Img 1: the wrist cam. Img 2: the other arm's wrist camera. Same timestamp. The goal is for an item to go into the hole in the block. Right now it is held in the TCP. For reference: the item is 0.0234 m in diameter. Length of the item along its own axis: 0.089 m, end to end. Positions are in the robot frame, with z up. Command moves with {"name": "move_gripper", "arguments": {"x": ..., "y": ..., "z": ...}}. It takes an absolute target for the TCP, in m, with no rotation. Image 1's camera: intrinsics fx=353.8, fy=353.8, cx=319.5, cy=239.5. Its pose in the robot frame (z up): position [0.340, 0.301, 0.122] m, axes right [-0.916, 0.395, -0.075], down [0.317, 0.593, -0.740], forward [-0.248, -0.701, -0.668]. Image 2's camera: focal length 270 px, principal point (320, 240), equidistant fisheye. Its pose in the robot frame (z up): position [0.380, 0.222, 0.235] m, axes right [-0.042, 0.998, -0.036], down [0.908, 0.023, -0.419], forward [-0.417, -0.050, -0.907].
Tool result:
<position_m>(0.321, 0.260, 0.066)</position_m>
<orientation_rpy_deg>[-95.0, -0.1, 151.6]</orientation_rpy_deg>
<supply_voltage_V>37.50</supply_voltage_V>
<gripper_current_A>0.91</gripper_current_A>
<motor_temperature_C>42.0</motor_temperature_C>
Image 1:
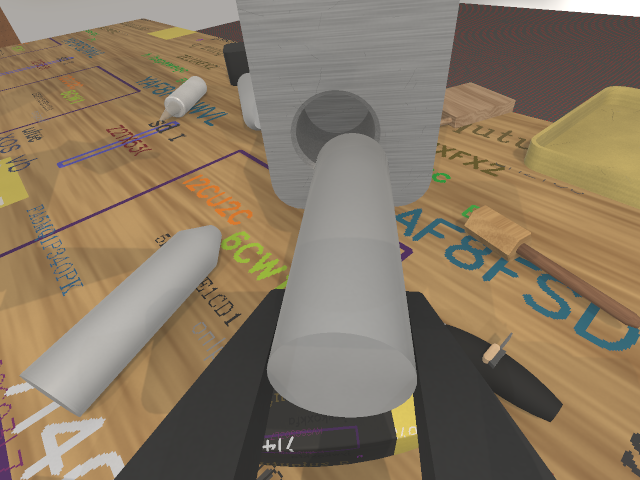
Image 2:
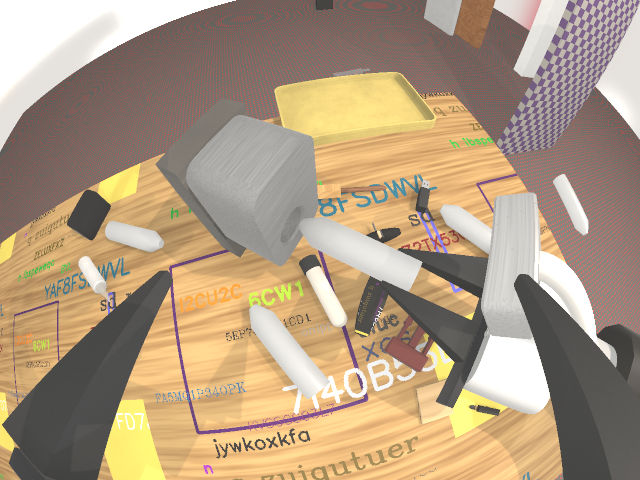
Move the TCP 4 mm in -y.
{"name": "move_gripper", "arguments": {"x": 0.321, "y": 0.256, "z": 0.066}}
